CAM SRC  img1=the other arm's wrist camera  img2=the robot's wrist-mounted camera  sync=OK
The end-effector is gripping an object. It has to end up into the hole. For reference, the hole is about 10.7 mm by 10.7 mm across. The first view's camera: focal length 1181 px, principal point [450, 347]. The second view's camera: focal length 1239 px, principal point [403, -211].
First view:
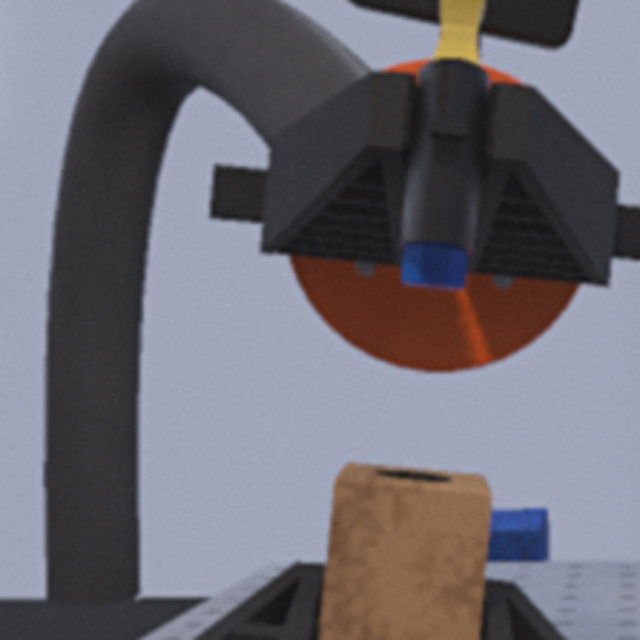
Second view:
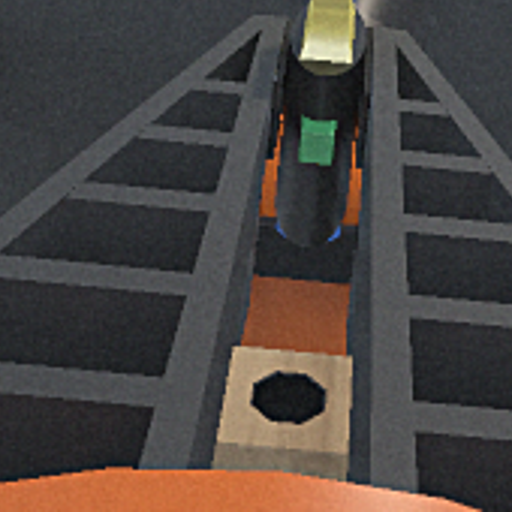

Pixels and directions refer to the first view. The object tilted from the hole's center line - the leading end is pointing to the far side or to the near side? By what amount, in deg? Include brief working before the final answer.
If it were straight, the object would be seen about 93° from end-on
It's seen about 93° from end-on
Its rear end leans 93 - 93 = 0°
Final answer: 0°
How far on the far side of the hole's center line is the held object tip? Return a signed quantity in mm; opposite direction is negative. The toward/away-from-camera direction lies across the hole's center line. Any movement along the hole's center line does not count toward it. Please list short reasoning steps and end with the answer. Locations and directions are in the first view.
The first view: leading end at [432, 286], hole at [414, 475]
The second view: leading end at [308, 227], hole at [288, 396]
Let g be the gap along the axis, d the offset away from the first view's camera, and s the offset to the right in the first view
s ≈ 0.0 mm
In the first view it looks 27.6 mm out along the axis: 0.99 g + 0.11 d = 27.6
In the second view it looks 22.4 mm out along the axis: 0.79 g - 0.61 d = 22.4
Solving: g = 27.9 mm, d = -0.5 mm
Final answer: -0.5
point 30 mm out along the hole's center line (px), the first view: [434, 272]
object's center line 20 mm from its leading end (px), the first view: [446, 150]
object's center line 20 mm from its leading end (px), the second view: [321, 100]
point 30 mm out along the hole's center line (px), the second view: [309, 216]
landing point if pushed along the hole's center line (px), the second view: [289, 393]
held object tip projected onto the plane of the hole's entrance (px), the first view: [414, 476]
